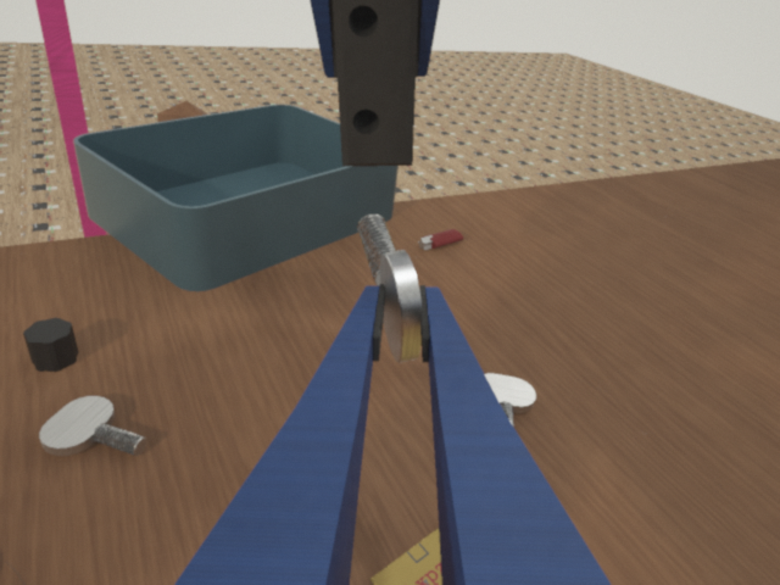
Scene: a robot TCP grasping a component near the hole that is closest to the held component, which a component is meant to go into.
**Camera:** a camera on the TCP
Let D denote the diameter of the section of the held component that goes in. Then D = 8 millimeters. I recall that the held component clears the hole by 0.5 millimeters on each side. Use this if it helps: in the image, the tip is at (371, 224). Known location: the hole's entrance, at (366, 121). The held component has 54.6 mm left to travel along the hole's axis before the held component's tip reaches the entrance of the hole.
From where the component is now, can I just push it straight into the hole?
Not yet. Swing the component's rear end 13 degrees to the left and 7 degrees toward the viewer, pivoting on its tip. Move the component 1.1 mm to the left and 3.4 mm toward the viewer. Then push it straight in.

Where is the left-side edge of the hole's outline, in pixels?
(352, 122)

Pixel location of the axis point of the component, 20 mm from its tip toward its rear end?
(389, 277)

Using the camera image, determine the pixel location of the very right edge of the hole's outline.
(379, 121)

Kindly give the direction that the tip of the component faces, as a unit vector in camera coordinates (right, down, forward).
[-0.25, -0.74, 0.62]

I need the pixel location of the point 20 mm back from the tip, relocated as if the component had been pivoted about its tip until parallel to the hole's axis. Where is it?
(371, 271)

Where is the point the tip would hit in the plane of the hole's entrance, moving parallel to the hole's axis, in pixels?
(369, 131)
